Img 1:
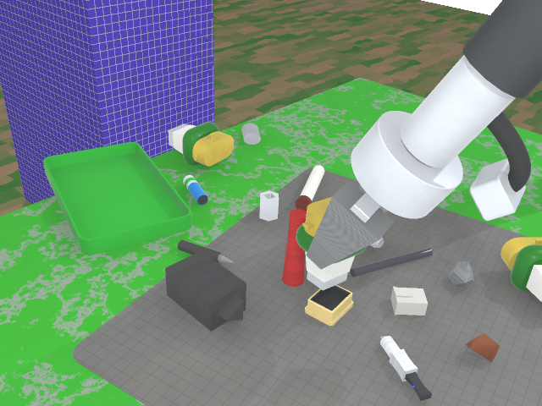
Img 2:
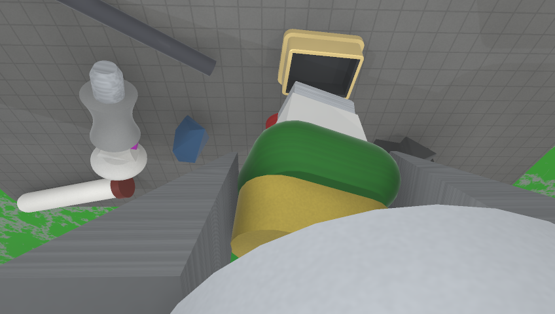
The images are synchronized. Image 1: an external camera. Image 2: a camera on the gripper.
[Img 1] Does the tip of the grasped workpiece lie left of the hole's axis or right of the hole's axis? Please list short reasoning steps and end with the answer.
Leading end at (326, 280), hole at (330, 296)
Gap along the axis ≈ 12.9 mm
Pushed straight in, it lands at (325, 291)
Its miss has a component of 5.9 px left
Scale that way ≈ 1.1 px/mm
Offset = 5.9 / 1.1 = 5.4 mm
So: Left
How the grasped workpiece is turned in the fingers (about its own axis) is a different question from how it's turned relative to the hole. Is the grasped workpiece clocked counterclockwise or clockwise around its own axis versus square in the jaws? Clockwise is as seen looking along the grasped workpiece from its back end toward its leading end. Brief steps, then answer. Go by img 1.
Across its leading end, its midline runs from (318, 274) to (334, 285)
Square in the fingers, that would run from (316, 276) to (336, 284)
So it's rolled about 20° clockwise
So: Clockwise
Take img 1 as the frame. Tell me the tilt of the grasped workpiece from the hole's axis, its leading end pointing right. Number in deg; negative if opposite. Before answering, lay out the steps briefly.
Leading end at (326, 280)
10 mm back along its center line: (327, 270)
If it were straight, that would be at (327, 271)
The difference has a component of 0.2 px right
At about 1.12 px/mm, that's 0.2 / 1.12 = 0.2 mm
Its back end leans asin(0.2 / 10) = 1° that way, so its leading end points left
So: -1
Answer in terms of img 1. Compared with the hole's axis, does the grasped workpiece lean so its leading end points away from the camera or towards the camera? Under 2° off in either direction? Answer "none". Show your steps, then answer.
If it were straight, the grasped workpiece would be seen about 51° from end-on
It's seen about 57° from end-on
Its back end leans 57 - 51 = 6° away from the camera, so its leading end points towards the camera
So: Towards
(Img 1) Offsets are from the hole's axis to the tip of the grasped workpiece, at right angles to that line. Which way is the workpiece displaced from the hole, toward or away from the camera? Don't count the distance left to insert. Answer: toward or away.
away
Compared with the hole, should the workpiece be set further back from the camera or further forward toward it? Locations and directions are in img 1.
Further forward
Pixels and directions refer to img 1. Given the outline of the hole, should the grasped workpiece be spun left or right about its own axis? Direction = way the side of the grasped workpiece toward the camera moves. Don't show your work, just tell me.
Right
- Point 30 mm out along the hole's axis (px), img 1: (333, 270)
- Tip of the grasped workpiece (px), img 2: (314, 105)
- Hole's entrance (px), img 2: (321, 76)
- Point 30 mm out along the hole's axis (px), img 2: (328, 120)
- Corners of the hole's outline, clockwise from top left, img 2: (294, 54), (357, 61), (344, 96), (287, 91)
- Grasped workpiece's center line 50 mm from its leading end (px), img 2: (314, 194)
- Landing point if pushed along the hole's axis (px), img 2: (312, 88)
